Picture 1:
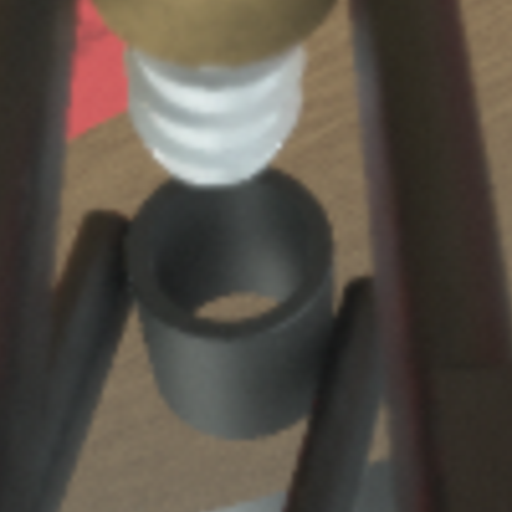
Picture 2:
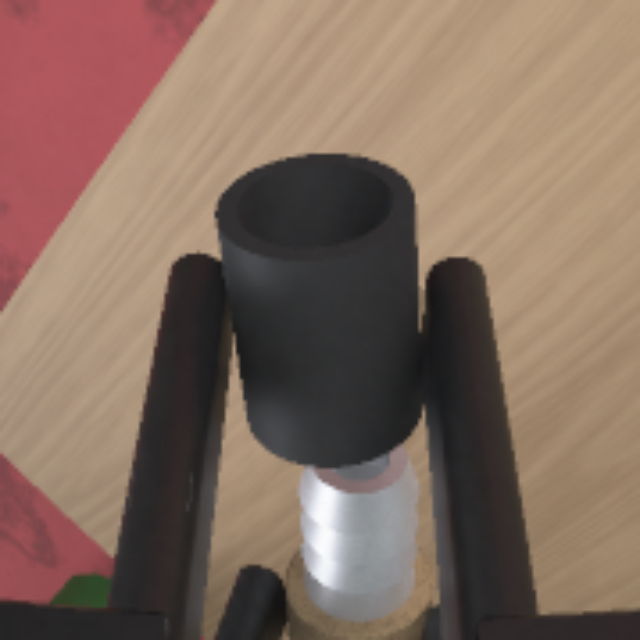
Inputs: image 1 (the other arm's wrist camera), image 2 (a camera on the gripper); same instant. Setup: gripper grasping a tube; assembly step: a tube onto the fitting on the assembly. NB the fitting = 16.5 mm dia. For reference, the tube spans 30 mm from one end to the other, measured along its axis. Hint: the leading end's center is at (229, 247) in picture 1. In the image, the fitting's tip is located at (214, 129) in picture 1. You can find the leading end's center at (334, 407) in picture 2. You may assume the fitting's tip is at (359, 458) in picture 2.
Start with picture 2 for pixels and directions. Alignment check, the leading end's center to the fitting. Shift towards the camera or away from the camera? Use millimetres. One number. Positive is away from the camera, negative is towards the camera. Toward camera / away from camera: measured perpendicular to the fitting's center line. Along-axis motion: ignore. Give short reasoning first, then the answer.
Picture 2: leading end at (334, 407), fitting at (359, 458)
Picture 1: leading end at (229, 247), fitting at (214, 129)
Let g be the gap along the axis, d the offset away from picture 2's camera, and s the offset to the right in picture 2
s ≈ -3.0 mm
In picture 2 it looks 6.3 mm out along the axis: 0.69 g + 0.73 d + 0.01 s = 6.3
In picture 1 it looks 12.4 mm out along the axis: 0.53 g - 0.82 d - 0.23 s = 12.4
Solving: g = 14.4 mm, d = -5.0 mm
Answer: 5.0
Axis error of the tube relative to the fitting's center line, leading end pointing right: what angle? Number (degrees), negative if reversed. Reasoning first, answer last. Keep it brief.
Leading end at (334, 407)
20 mm back along its center line: (321, 275)
If it were straight, that would be at (332, 278)
The difference has a component of 10.3 px left
At about 9.01 px/mm, that's 10.3 / 9.01 = 1.1 mm
Its back end leans asin(1.1 / 20) = 3° that way, so its leading end points right
Answer: 3
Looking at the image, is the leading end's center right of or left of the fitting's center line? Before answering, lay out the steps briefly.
Leading end at (334, 407), fitting at (359, 458)
Gap along the axis ≈ 14.5 mm
Pushed straight on, it lands at (336, 486)
Its miss has a component of 22.9 px left
Scale that way ≈ 7.65 px/mm
Offset = 22.9 / 7.65 = 3.0 mm
Answer: left
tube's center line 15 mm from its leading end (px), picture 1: (236, 306)
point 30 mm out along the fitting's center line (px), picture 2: (358, 282)
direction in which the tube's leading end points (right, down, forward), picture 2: [0.08, 0.90, 0.42]
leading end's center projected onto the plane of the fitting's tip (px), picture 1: (230, 178)
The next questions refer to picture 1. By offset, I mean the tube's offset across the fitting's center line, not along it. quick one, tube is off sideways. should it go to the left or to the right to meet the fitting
to the left
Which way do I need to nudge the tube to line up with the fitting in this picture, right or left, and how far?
Left, 1.6 mm
